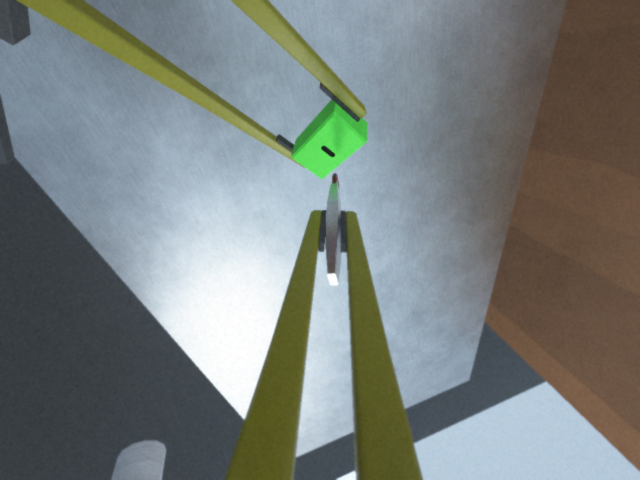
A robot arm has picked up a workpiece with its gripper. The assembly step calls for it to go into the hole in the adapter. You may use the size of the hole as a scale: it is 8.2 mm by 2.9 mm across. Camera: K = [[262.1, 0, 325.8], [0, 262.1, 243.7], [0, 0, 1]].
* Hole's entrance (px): (328, 151)
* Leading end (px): (335, 178)
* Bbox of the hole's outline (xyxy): [321, 145, 335, 157]
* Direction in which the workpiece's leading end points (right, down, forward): [0.04, -0.74, 0.67]
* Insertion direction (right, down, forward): [0.10, -0.82, 0.56]
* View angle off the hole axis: 36.6°
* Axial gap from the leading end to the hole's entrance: 12 mm
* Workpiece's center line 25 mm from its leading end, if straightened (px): (330, 219)
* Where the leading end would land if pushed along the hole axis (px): (337, 162)
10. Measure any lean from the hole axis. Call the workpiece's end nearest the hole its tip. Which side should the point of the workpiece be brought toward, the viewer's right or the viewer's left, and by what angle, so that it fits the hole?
The viewer's right, 2.7°
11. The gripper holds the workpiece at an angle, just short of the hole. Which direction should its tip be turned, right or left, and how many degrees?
Right, 2.7 degrees
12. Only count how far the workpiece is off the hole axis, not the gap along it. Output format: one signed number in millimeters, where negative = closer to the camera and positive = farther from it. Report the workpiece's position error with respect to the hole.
5
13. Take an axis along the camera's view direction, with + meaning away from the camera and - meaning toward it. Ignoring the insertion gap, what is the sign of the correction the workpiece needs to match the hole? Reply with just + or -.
-
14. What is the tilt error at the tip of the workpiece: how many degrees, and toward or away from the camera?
8.0° away from the camera
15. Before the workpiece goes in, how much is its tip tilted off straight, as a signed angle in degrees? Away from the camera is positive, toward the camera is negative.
+8.0°
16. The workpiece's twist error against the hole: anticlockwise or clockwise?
The twist error is clockwise.
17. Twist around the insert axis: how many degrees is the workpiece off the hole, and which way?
37.4°, clockwise
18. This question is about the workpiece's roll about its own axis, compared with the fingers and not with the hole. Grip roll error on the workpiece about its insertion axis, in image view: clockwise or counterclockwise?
counterclockwise
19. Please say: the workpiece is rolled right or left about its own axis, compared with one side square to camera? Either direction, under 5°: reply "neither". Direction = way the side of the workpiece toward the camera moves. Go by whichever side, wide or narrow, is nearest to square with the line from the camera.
Left
